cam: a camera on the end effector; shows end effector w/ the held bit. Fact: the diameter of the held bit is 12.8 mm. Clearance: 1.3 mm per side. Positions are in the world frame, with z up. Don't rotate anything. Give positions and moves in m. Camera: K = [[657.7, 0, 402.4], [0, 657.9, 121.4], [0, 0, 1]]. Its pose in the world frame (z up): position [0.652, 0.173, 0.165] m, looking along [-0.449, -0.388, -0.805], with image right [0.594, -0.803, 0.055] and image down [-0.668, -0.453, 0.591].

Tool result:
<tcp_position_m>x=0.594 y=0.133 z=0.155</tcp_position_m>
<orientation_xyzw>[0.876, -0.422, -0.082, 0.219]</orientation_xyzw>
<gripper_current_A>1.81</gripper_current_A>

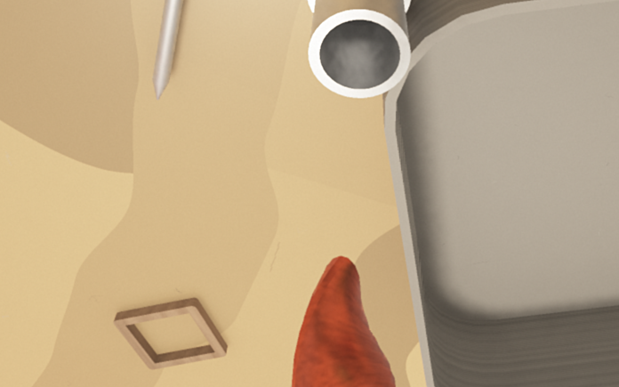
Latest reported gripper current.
1.81 A
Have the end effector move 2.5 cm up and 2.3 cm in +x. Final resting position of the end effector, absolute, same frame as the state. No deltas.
x=0.617 y=0.133 z=0.180
